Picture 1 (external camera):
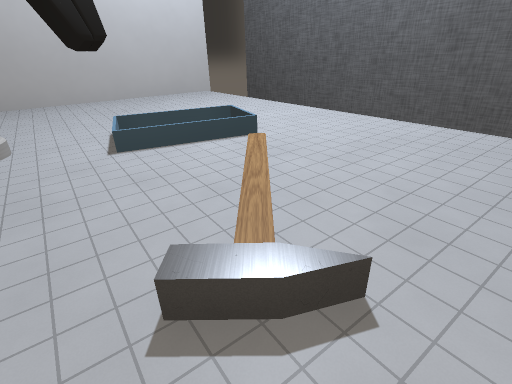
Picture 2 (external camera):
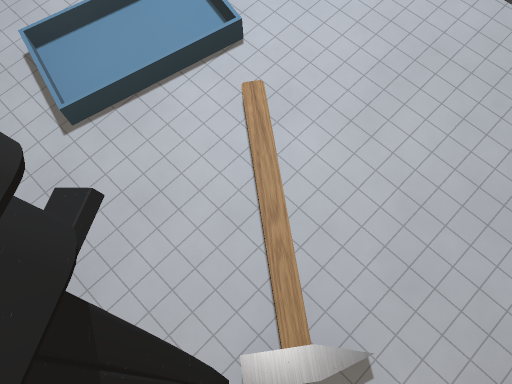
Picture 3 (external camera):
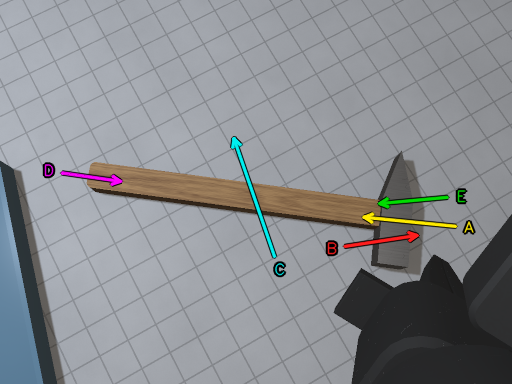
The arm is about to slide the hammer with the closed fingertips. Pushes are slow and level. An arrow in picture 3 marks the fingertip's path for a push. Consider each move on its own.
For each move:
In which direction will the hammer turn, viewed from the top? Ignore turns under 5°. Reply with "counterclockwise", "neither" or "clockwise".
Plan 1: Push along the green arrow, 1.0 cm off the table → counterclockwise
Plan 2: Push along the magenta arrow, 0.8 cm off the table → neither
